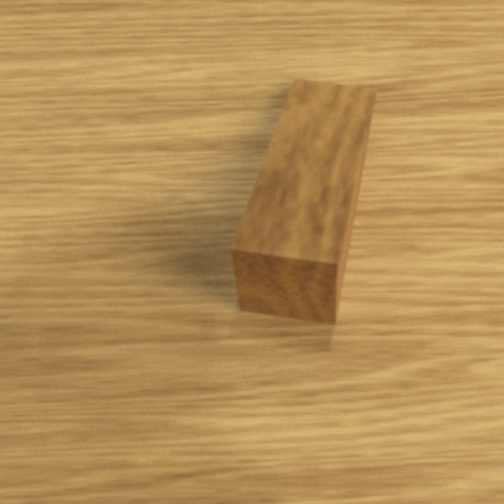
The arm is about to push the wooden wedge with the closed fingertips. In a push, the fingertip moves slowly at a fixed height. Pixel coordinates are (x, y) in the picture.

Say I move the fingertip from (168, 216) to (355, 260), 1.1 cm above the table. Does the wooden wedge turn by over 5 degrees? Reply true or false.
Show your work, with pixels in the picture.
In the picture, it goes mostly right.
The center of mass is at (305, 205). Projected to the push's height, it's at (306, 209).
The push's line passes below the center of mass.
Pushing right, below the center of mass, turns it counterclockwise.
Answer: true
